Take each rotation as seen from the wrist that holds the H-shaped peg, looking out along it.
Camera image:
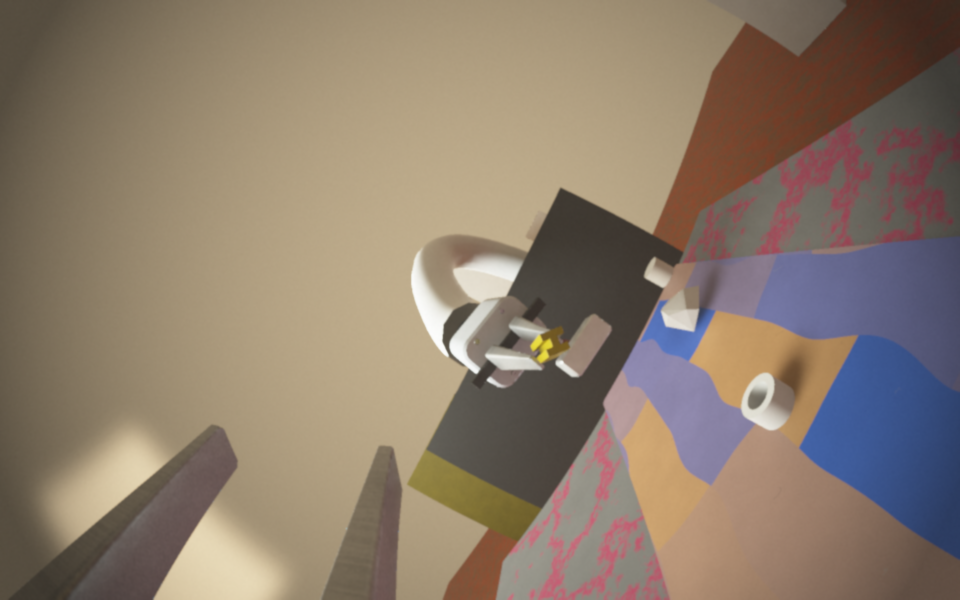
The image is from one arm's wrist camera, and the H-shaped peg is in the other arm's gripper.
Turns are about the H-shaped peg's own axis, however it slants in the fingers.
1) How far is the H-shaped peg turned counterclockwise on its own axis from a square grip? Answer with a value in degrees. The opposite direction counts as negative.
31
